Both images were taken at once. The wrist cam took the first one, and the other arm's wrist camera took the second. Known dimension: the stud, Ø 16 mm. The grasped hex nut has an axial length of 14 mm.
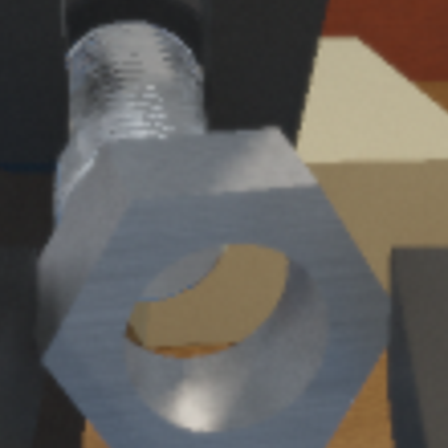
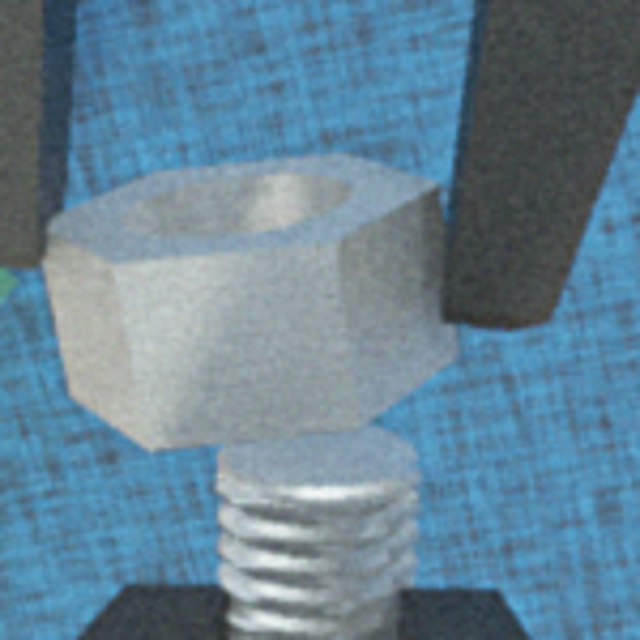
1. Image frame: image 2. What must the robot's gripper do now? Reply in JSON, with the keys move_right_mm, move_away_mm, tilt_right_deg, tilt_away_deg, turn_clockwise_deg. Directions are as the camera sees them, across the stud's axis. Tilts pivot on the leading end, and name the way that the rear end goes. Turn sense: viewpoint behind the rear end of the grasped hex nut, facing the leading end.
{"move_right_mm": 3.9, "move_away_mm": -2.6, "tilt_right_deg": 8, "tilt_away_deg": 0, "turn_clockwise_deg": 0}
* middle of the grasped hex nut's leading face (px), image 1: (194, 271)
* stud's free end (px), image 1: (144, 226)
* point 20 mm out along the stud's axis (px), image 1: (154, 326)
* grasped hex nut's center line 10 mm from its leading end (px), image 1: (218, 320)
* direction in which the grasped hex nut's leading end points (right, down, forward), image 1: [-0.33, -0.39, 0.86]
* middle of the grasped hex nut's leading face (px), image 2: (265, 379)
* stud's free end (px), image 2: (317, 452)
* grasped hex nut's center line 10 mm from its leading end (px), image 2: (245, 252)
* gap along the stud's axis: 4.9 mm
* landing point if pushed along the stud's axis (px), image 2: (266, 440)
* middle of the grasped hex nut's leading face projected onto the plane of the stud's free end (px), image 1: (190, 248)
